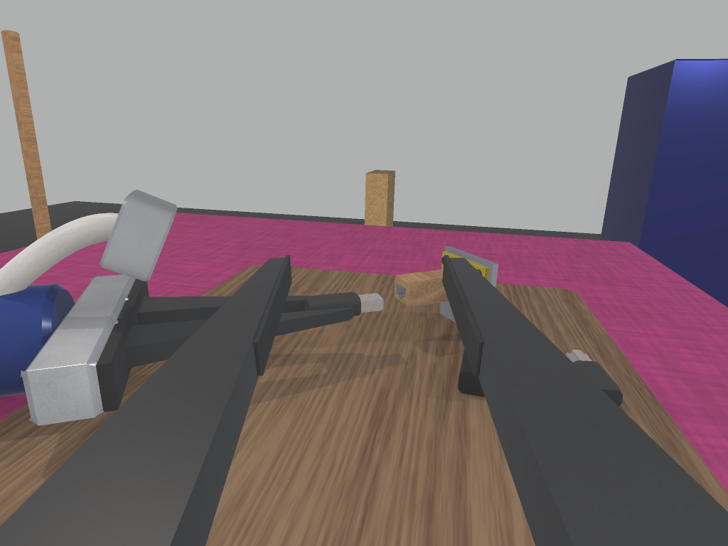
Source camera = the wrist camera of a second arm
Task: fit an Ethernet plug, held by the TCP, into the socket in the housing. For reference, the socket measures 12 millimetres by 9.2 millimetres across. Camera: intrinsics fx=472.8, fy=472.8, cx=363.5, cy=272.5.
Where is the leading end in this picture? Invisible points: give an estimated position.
[380, 301]
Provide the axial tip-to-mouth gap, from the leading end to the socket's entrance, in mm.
18.6 mm
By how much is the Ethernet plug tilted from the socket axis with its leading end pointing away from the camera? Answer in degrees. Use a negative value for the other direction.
-7
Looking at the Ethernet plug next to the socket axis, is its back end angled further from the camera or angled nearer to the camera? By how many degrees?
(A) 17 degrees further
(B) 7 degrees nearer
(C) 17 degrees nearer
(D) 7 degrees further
D
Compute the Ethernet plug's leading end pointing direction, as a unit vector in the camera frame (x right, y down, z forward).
[0.95, -0.08, 0.30]
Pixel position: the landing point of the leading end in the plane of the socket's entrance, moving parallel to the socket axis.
[406, 297]
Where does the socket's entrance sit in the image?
[400, 290]
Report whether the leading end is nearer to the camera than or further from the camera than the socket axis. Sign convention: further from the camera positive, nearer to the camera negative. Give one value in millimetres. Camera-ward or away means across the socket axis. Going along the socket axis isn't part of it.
-5.7
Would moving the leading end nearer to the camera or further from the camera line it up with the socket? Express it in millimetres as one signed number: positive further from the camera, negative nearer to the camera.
+5.7
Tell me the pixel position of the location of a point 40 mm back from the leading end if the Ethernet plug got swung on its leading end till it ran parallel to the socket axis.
[319, 309]
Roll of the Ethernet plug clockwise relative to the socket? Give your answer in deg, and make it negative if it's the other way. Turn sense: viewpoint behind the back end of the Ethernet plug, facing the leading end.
0
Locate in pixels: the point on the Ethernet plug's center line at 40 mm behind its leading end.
[317, 307]
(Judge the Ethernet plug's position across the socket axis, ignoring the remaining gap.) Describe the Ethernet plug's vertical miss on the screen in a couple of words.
Too far down
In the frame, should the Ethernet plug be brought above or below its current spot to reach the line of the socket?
Above
